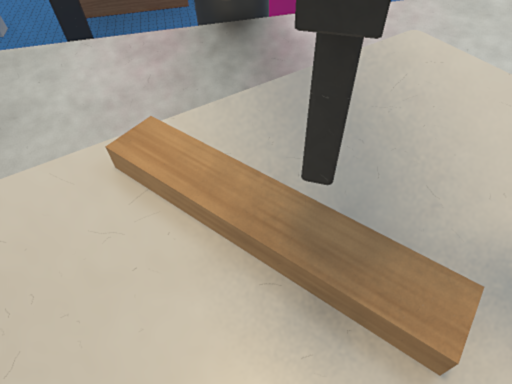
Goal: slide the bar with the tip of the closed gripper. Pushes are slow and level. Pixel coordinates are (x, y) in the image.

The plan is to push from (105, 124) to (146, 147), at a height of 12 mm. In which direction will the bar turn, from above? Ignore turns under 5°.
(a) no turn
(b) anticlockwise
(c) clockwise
a

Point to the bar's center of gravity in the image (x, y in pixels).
(260, 214)
